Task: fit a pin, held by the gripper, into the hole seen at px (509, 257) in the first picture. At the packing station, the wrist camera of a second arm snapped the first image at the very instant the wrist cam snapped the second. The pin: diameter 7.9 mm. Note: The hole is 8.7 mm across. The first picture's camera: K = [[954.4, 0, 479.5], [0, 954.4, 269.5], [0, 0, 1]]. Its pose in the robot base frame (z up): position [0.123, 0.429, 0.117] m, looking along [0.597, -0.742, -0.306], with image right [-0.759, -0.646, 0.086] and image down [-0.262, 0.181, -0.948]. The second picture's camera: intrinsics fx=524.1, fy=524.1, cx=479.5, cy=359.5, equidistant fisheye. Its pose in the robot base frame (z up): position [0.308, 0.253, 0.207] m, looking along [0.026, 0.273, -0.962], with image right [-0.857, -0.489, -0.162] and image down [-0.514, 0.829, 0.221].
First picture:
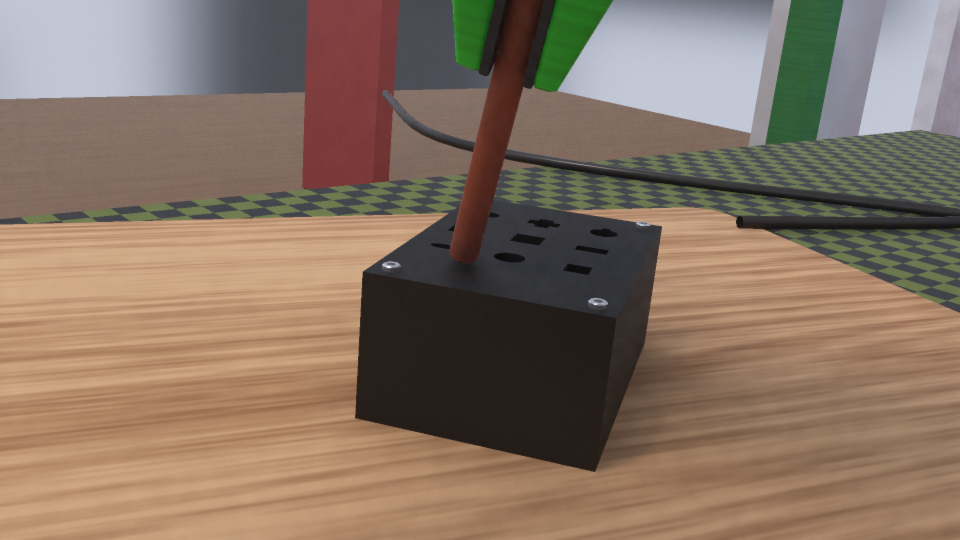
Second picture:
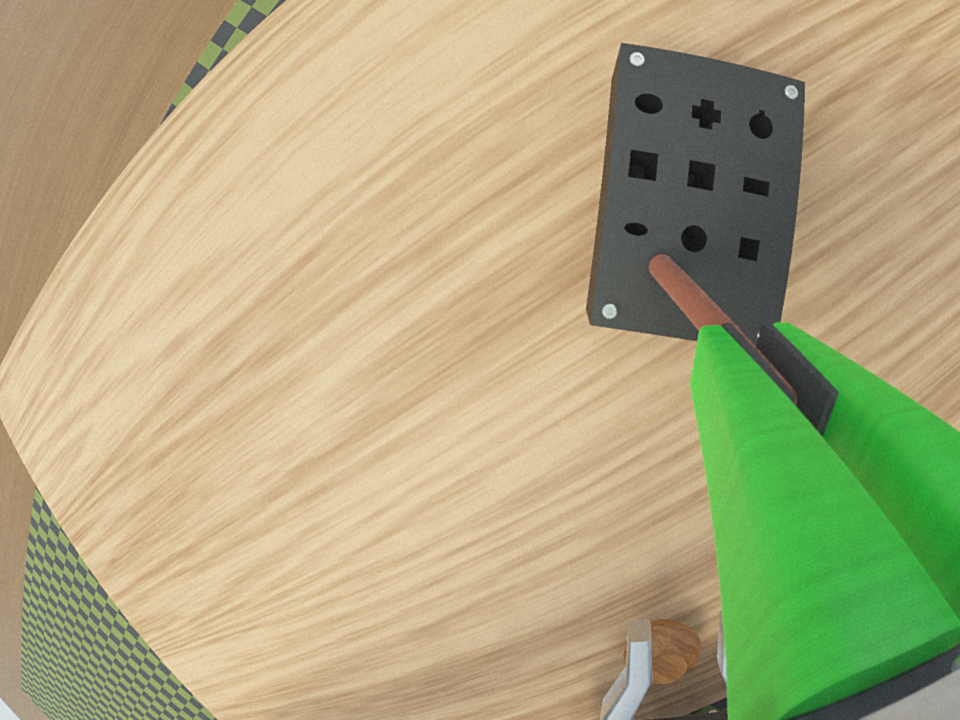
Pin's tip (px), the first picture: (463, 256)
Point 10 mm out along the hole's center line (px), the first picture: (513, 222)
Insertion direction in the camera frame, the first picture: [-0.09, 0.95, 0.31]
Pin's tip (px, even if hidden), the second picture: (659, 265)
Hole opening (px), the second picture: (694, 238)
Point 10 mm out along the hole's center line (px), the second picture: (702, 238)
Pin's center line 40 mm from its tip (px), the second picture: (712, 322)
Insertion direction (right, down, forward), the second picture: [0.16, -0.22, 0.96]
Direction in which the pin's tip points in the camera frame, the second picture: [-0.03, -0.51, 0.86]
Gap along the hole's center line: 0.0012 m
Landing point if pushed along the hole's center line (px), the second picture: (658, 264)
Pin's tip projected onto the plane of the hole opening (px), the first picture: (462, 260)
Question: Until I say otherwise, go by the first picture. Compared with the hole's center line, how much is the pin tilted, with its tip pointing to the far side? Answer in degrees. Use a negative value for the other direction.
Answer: 19
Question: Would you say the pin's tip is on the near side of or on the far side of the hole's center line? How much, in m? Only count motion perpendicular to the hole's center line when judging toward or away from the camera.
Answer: Near side, 0.0071 m
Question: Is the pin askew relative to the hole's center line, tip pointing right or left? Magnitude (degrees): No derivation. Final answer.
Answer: Left, 8 degrees
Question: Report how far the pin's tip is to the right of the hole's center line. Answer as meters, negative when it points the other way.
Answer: -0.0125
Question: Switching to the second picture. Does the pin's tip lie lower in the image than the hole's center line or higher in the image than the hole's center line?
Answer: Lower
